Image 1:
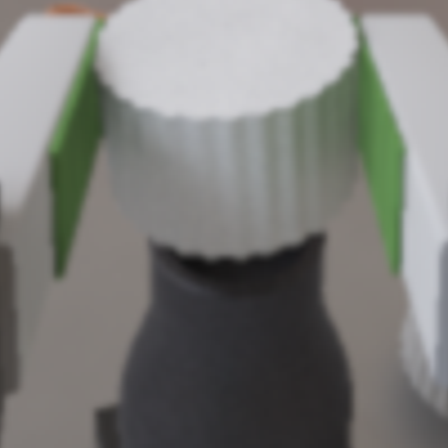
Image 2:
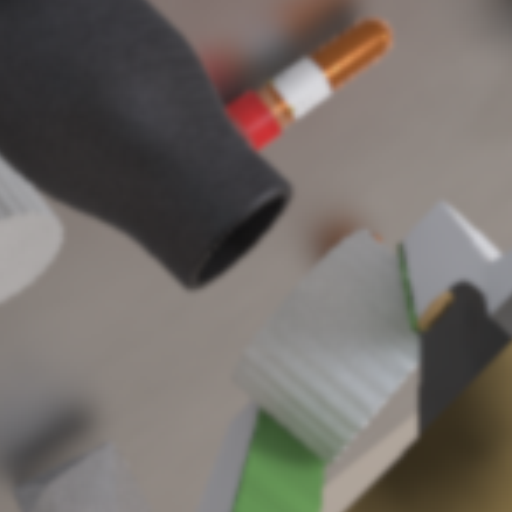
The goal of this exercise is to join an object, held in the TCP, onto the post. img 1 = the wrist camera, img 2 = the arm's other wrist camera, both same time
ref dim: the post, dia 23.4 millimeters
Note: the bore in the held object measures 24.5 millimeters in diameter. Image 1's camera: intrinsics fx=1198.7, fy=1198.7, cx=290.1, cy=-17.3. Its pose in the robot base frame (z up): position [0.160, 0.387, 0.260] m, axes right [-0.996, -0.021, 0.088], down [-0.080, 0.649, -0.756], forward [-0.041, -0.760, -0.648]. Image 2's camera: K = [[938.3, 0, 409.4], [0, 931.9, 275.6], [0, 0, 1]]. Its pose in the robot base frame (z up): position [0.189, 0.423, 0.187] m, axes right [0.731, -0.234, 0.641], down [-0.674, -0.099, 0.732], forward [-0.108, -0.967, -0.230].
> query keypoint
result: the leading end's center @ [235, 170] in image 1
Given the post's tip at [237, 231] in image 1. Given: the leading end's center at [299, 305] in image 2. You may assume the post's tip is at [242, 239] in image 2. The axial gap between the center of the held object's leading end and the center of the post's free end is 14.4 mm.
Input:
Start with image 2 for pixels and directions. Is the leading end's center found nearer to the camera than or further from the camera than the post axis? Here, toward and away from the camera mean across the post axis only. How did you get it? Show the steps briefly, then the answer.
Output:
Image 2: leading end at [299, 305], post at [242, 239]
Image 1: leading end at [235, 170], post at [237, 231]
Let g be the gap along the axis, d the offset away from image 2's camera, and s the offset downward in image 2
s ≈ 1.0 mm
In image 2 it looks 13.0 mm out along the axis: 0.98 g + 0.21 d = 13.0
In image 1 it looks 7.2 mm out along the axis: 0.75 g + 0.65 d - 0.16 s = 7.2
Solving: g = 14.4 mm, d = -5.3 mm
So: nearer

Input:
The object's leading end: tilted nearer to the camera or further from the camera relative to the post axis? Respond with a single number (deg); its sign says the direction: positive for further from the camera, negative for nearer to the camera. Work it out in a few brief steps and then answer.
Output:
If it were straight, the object would be seen about 83° from end-on
It's seen about 82° from end-on
Its rear end leans 83 - 82 = 1° nearer to the camera, so its leading end points further from the camera
So: +1
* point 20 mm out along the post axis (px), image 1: [238, 107]
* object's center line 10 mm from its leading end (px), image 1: [230, 104]
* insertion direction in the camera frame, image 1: [-0.03, 0.87, 0.50]
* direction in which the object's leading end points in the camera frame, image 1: [0.04, 0.86, 0.51]
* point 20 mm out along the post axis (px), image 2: [333, 328]
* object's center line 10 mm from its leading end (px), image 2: [350, 348]
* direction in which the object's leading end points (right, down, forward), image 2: [-0.76, -0.64, 0.07]
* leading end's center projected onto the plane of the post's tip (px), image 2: [232, 239]
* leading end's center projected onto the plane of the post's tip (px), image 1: [235, 259]

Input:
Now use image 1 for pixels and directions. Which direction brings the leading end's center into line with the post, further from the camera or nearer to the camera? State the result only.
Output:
further
